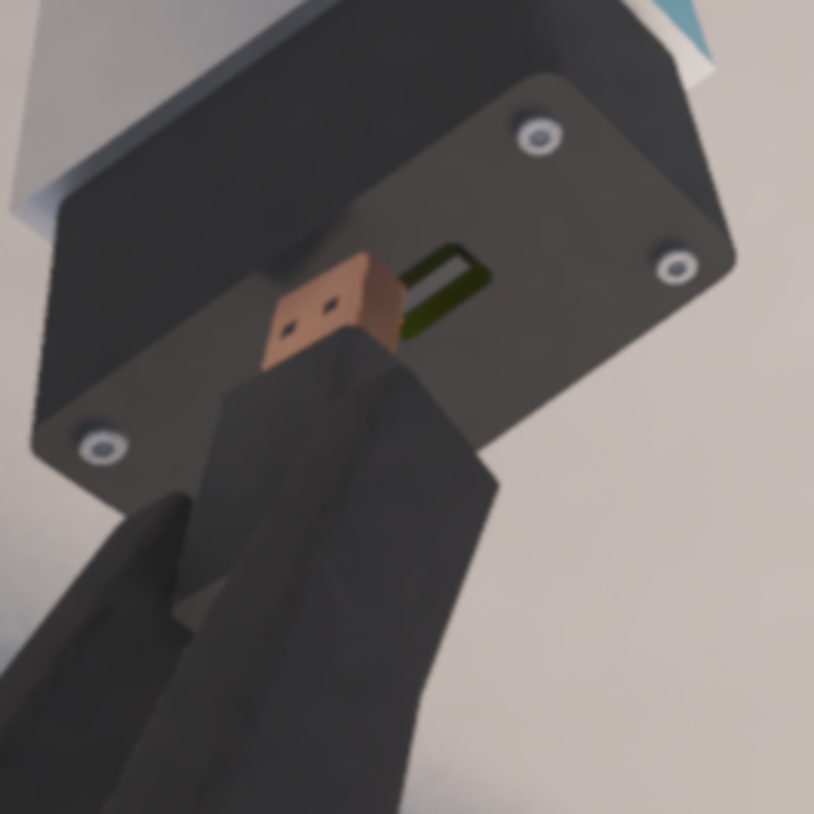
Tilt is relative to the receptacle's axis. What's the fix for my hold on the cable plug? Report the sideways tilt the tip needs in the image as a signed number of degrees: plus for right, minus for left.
-10.0°

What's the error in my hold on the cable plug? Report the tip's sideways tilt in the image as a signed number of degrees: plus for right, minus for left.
10.0°

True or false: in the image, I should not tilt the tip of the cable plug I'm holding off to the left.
False

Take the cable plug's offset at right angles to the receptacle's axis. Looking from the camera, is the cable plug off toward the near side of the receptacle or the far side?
Near side

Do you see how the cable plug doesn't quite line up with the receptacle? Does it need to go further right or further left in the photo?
It needs to go further right.

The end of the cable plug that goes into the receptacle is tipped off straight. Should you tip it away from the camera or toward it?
away
